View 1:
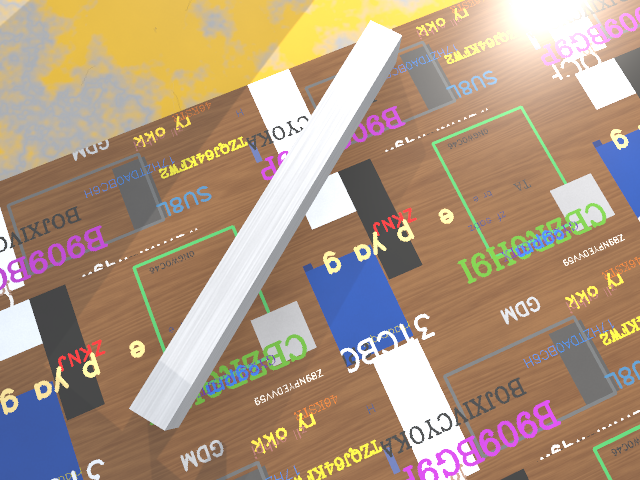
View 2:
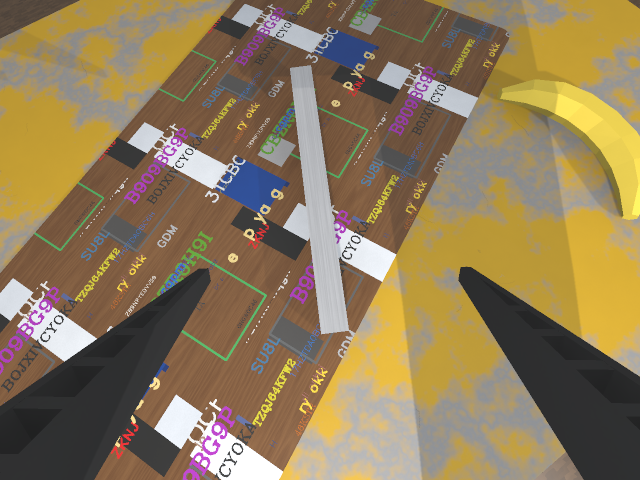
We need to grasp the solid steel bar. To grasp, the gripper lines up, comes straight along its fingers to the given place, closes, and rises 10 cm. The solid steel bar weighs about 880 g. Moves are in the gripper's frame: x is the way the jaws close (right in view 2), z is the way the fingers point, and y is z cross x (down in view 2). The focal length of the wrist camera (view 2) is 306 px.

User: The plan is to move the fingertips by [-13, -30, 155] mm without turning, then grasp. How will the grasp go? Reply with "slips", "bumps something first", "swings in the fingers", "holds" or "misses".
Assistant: misses

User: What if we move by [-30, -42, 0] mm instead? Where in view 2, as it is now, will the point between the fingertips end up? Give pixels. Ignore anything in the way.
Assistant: [224, 141]

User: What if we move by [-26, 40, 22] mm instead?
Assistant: [275, 329]

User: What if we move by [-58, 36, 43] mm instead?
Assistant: [219, 295]

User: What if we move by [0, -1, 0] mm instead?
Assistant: [332, 270]
